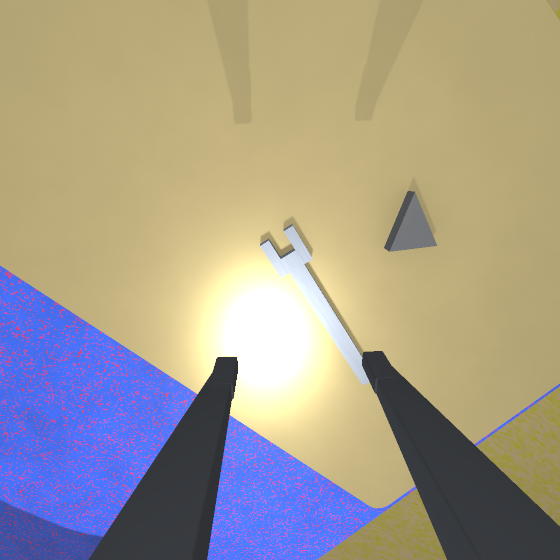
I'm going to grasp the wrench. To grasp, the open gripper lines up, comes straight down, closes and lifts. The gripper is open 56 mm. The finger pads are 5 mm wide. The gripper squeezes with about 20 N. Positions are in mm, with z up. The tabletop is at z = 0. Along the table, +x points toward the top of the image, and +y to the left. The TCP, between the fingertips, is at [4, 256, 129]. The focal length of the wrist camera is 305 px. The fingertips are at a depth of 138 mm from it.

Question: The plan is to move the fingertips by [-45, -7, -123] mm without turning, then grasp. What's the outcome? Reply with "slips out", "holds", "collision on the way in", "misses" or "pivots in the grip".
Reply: collision on the way in
